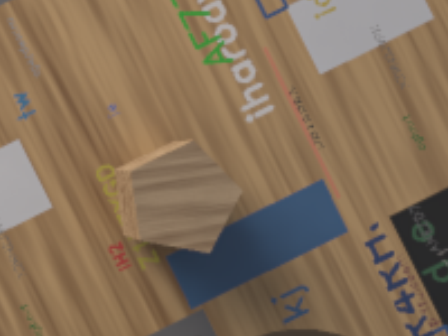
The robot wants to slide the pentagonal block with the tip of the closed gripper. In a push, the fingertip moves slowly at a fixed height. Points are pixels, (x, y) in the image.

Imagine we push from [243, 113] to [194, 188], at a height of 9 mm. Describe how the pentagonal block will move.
It slides, and turns clockwise by about 25° (seen from above).
